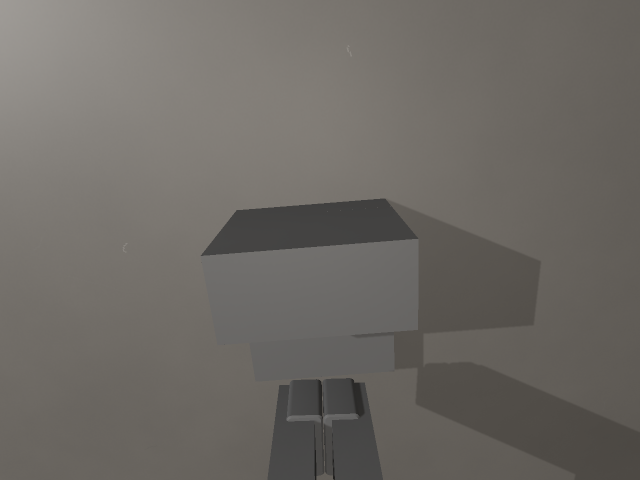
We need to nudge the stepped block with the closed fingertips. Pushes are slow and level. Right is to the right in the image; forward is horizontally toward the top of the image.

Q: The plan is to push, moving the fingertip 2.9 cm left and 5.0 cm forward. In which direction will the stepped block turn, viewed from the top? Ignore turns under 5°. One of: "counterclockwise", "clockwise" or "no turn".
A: clockwise
